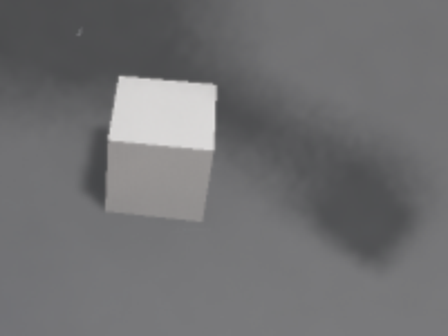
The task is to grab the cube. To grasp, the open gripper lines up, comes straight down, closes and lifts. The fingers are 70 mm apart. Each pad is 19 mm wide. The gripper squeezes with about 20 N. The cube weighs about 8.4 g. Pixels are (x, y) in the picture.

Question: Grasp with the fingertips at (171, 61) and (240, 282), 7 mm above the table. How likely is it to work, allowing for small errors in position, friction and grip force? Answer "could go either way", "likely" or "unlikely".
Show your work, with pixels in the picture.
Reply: Way in: clear.
The fingers overlap it by 14 mm from their tips.
Width at the pads: 22 mm
Once gripped, the pads press on it about 5° from head-on.
Weight: about 8.4 g
Center of mass: (160, 148), 7 mm horizontally from the middle of where it's gripped
The pads can hold that.
Answer: likely
